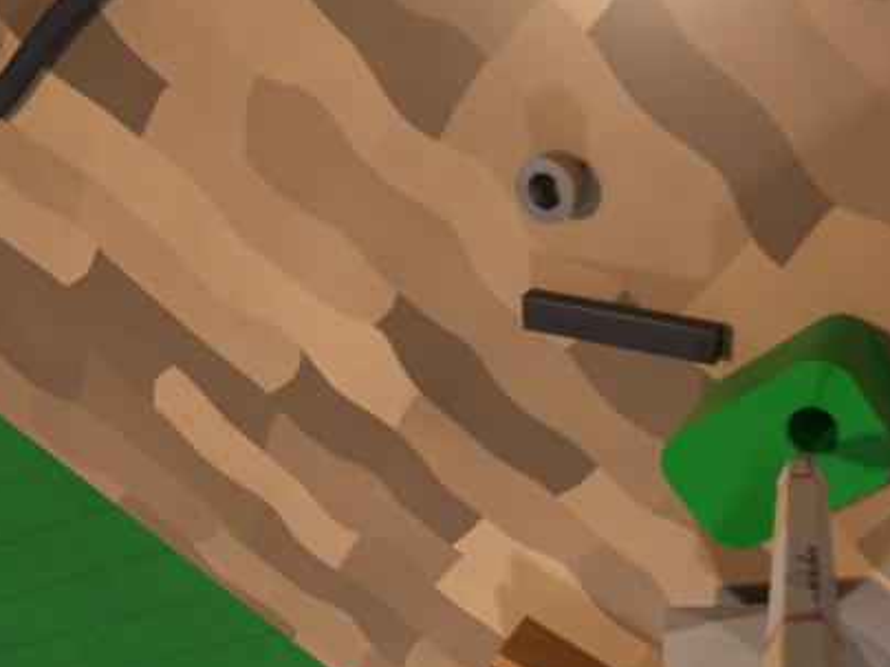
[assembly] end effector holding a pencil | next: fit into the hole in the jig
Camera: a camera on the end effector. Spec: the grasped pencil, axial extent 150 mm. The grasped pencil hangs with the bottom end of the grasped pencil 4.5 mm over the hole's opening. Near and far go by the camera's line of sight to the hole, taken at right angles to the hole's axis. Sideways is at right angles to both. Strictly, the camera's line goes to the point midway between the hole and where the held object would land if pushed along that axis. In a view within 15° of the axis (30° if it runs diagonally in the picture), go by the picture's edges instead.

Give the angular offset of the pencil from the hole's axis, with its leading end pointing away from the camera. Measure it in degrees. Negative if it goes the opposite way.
17
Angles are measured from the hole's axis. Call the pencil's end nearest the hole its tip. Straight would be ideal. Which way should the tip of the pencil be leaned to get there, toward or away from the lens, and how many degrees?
Toward the lens, 17°
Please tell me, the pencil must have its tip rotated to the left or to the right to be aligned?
To the right.
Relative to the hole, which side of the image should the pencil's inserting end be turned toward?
Right
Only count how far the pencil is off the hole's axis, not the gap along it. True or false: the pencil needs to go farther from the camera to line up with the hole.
False
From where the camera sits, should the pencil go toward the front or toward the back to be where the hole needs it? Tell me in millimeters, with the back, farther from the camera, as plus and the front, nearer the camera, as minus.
-3.1 mm
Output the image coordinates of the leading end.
(801, 453)
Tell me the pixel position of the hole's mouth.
(812, 432)
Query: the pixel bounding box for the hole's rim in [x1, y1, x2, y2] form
[787, 408, 837, 455]
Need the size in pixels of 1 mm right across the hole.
4.8
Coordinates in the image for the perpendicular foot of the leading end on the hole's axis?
(808, 441)
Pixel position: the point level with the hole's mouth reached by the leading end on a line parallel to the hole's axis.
(806, 443)
